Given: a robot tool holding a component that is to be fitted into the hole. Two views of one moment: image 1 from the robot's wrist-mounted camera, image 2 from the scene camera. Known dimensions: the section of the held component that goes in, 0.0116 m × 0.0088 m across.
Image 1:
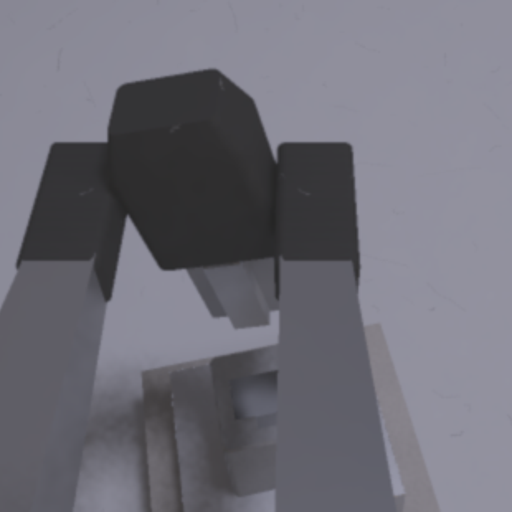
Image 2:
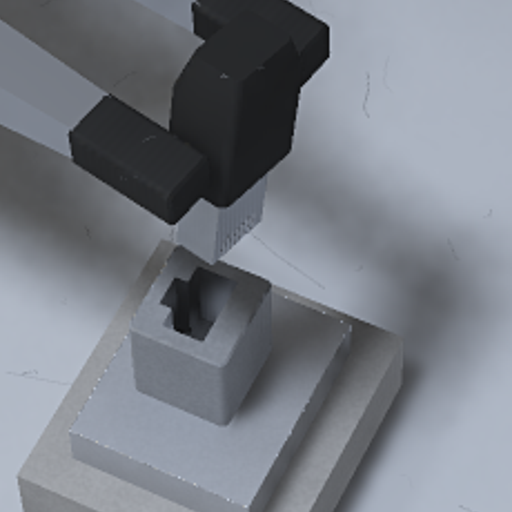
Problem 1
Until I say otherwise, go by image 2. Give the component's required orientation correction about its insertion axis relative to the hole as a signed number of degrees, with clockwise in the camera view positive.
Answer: -12°

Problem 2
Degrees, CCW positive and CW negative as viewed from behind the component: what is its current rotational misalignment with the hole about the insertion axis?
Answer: -12°

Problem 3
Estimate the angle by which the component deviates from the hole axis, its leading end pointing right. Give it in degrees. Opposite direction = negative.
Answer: -7

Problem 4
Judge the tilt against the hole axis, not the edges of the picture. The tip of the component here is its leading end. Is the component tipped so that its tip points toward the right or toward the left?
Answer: Its tip points toward the left.

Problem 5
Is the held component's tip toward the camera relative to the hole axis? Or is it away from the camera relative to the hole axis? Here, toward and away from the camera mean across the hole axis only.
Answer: toward

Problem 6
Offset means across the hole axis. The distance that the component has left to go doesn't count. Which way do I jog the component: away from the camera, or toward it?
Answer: away

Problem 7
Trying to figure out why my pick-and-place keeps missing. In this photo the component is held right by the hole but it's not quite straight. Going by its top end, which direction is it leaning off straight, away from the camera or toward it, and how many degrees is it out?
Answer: Away from the camera, 8°

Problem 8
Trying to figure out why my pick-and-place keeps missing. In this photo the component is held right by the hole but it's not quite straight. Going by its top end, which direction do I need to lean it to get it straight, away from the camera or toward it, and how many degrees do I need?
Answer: Toward the camera, 8°
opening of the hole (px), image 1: [268, 391]
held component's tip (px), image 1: [254, 294]
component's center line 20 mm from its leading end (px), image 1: [213, 206]
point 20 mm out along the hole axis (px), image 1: [259, 325]
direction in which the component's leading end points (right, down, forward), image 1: [0.21, 0.66, 0.72]
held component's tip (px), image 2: [218, 232]
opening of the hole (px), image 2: [200, 303]
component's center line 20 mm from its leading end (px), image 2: [231, 137]
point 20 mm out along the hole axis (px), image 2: [195, 230]
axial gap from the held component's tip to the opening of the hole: 0.0222 m
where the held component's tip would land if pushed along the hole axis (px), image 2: [222, 313]
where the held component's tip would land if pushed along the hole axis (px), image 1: [265, 370]

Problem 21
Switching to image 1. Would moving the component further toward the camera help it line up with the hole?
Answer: Yes
